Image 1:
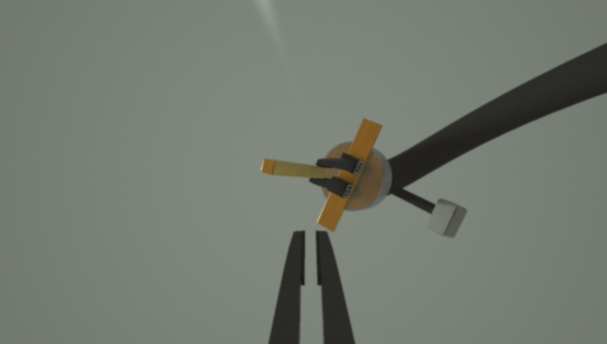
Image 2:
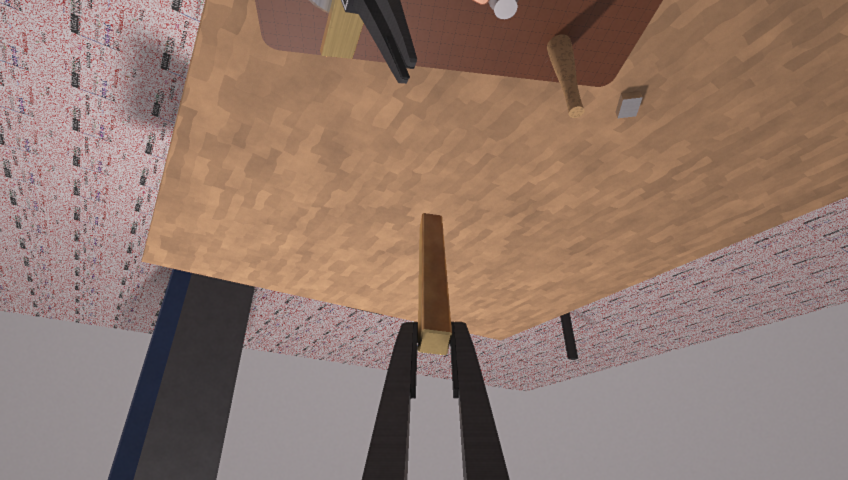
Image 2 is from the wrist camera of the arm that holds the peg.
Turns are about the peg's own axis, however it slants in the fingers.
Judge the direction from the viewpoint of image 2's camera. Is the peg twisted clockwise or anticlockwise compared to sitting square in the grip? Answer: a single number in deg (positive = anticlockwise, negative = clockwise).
-10
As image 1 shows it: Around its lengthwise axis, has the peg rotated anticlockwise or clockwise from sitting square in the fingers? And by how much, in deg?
Anticlockwise, 10°
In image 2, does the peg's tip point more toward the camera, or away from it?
Away
